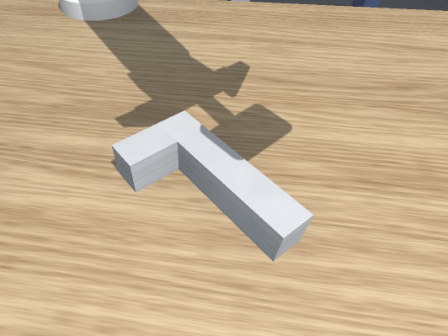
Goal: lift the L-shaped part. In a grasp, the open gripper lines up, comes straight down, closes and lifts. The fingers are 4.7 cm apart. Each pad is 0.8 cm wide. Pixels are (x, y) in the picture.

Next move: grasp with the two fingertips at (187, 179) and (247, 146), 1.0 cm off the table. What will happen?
It's held firmly, and lifts cleanly.
